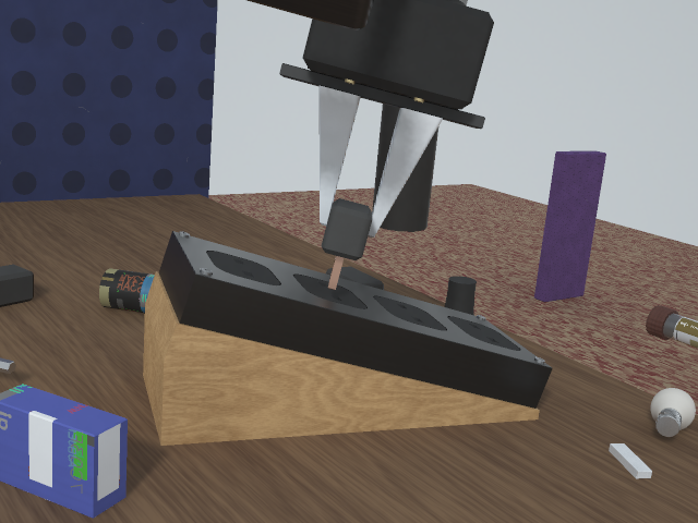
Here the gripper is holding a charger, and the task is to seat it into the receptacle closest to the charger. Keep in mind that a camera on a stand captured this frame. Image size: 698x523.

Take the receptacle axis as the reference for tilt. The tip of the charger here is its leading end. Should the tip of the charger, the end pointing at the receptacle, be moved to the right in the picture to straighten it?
No
